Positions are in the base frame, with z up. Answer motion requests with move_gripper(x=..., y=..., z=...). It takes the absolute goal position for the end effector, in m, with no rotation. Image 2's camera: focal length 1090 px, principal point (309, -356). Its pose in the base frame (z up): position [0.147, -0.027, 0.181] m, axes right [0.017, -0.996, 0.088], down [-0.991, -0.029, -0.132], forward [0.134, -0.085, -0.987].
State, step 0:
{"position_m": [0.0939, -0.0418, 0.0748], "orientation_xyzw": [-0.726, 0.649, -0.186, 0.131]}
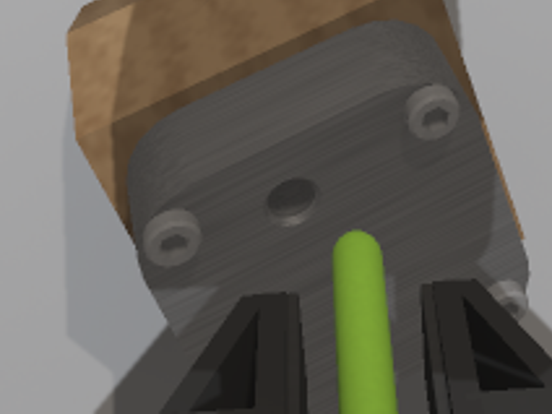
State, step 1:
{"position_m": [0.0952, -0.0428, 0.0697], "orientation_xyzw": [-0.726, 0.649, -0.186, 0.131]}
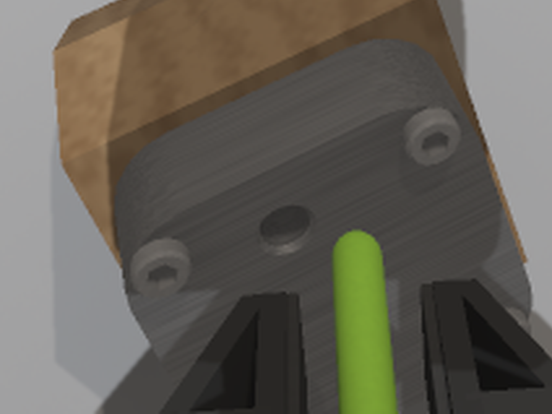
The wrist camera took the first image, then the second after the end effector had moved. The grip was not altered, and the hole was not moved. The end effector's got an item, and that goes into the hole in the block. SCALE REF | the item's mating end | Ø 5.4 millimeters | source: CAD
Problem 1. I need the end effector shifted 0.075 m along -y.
move_gripper(x=0.0952, y=-0.1178, z=0.0697)
